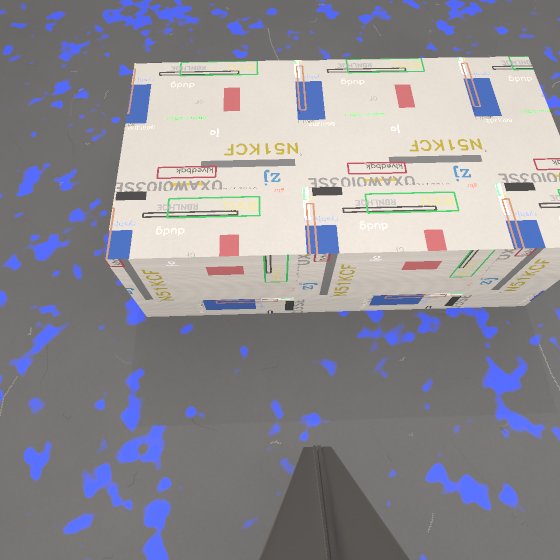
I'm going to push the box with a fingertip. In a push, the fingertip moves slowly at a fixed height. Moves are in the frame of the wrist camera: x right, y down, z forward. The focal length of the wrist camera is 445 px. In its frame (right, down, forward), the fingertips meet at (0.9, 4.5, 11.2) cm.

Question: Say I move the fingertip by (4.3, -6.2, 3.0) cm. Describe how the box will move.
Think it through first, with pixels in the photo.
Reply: The push goes from (316, 460) to (444, 227).
In the photo, it goes mostly up.
The center of mass is at (335, 188). Projected to the push's height, it's at (332, 201).
The push's line passes right of the center of mass.
Pushing up, right of the center of mass, turns it counterclockwise.
Answer: It slides, and turns counterclockwise by about 20° (seen from above).

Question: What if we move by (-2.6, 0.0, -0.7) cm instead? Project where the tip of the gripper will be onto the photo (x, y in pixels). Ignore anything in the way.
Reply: (207, 471)
